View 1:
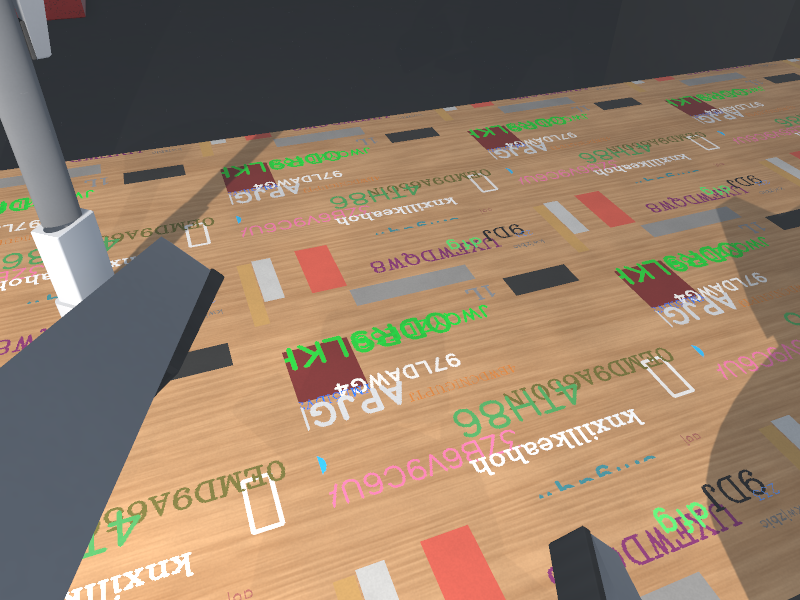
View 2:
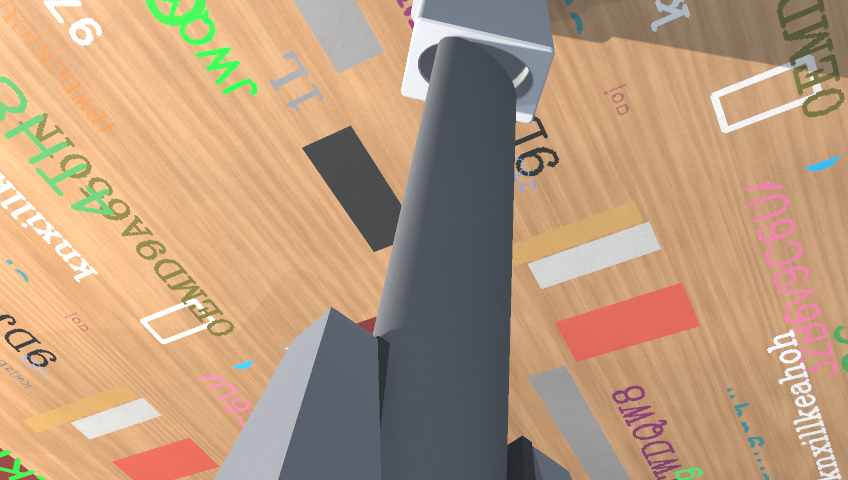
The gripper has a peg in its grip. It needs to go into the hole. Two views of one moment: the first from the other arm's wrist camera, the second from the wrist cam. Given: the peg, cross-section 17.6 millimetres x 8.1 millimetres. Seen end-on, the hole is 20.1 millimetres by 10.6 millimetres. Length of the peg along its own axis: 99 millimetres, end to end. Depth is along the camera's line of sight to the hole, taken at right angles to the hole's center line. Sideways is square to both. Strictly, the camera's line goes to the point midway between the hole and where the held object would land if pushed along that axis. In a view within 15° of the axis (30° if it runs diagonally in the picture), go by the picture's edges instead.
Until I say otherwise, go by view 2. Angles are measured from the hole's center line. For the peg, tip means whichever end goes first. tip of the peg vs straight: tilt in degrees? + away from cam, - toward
-2°

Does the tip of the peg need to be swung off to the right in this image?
No.

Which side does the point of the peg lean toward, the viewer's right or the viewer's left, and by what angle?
The viewer's right, 2°

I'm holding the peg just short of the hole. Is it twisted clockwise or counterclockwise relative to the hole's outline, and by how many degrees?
Clockwise, 31 degrees.

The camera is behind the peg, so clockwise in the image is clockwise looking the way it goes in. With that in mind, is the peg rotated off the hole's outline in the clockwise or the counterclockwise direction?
It's rotated off in the clockwise direction.
